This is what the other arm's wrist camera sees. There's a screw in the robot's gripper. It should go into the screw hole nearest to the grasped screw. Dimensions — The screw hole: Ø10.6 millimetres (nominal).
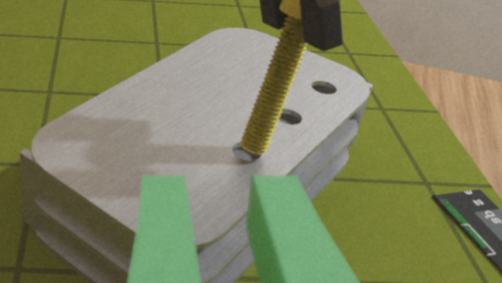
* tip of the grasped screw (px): (252, 147)
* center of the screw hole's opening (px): (246, 151)
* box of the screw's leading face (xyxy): [239, 140, 265, 154]
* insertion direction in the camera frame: [-0.06, 0.84, 0.54]
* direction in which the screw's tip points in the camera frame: [-0.26, 0.90, 0.35]
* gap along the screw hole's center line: 3 mm
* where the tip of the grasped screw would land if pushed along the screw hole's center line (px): (251, 154)
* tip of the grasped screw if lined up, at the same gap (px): (248, 144)
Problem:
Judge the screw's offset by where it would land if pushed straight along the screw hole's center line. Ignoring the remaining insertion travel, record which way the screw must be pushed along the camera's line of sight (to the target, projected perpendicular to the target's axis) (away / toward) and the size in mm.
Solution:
Away, 2 mm
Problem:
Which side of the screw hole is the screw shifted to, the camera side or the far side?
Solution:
The camera side, 2 mm.
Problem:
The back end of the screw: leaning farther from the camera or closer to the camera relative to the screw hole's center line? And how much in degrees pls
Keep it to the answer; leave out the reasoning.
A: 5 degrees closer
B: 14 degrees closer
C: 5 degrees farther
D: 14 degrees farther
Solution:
D
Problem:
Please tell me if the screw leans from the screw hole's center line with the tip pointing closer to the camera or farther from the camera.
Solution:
closer
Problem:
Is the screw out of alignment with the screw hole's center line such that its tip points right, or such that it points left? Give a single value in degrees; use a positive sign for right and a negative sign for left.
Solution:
-8
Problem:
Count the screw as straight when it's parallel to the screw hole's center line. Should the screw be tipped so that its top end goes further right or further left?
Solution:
left
